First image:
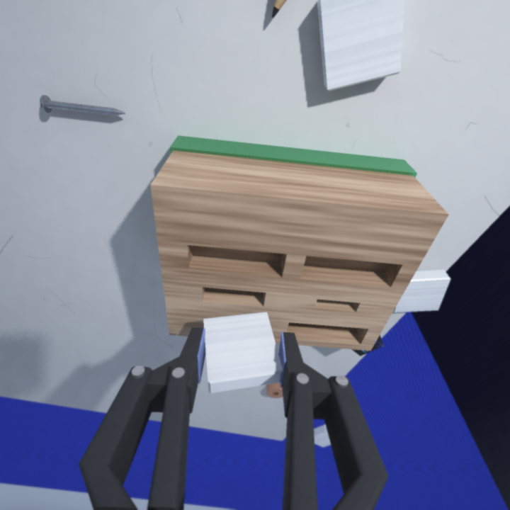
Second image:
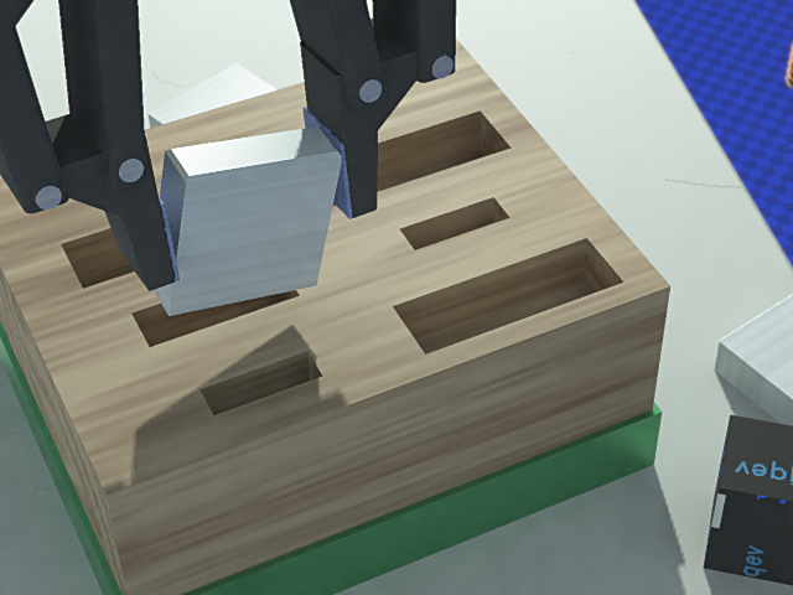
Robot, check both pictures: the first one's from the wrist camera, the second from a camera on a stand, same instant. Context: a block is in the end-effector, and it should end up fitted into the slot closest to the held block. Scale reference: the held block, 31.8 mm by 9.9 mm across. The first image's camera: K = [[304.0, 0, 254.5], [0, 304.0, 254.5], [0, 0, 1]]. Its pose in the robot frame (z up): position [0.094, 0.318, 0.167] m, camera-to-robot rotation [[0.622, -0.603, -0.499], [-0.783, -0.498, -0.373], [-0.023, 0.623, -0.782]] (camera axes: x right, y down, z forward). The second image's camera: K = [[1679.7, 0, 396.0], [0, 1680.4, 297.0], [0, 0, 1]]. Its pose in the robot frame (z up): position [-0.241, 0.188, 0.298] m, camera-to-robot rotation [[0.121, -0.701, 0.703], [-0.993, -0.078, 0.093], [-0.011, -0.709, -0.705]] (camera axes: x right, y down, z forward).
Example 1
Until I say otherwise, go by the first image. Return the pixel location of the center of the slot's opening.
(233, 297)

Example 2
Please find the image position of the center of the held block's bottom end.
(235, 320)

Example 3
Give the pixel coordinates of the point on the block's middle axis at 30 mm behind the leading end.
(244, 375)

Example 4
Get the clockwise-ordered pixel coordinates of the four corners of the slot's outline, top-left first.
(202, 287), (266, 292), (263, 306), (202, 301)

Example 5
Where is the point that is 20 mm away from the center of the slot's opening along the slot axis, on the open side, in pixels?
(230, 328)

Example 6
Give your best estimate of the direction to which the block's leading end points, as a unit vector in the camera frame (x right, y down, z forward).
[-0.18, -0.64, 0.75]

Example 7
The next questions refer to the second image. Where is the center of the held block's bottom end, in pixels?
(233, 287)

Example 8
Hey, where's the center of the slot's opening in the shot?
(216, 304)

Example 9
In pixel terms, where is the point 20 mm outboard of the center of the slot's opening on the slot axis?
(207, 232)

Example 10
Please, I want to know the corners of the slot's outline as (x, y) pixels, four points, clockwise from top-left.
(131, 313), (279, 263), (300, 295), (149, 347)

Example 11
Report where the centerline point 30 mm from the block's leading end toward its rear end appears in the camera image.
(253, 166)

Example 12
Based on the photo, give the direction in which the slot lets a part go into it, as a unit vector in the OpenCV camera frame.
[0.01, 0.71, 0.70]

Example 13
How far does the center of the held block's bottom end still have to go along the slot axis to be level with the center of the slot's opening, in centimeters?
0.97 cm

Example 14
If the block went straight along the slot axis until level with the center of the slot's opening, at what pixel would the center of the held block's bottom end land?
(237, 322)

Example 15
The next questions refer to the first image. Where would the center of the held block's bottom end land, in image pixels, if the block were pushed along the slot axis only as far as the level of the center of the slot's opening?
(236, 306)

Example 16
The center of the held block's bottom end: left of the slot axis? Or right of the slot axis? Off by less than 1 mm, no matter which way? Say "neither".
right

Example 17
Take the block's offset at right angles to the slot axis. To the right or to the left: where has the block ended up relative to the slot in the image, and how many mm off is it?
To the right, 2.0 mm

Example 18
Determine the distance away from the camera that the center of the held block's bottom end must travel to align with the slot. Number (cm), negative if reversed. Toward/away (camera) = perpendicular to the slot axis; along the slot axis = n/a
-0.66

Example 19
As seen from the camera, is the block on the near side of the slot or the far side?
far

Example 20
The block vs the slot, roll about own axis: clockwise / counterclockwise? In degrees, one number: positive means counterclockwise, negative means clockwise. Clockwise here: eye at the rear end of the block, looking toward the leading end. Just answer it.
2

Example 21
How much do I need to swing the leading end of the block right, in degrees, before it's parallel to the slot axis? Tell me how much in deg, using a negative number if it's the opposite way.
12

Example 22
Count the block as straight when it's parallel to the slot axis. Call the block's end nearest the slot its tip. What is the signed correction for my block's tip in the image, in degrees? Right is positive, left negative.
12°
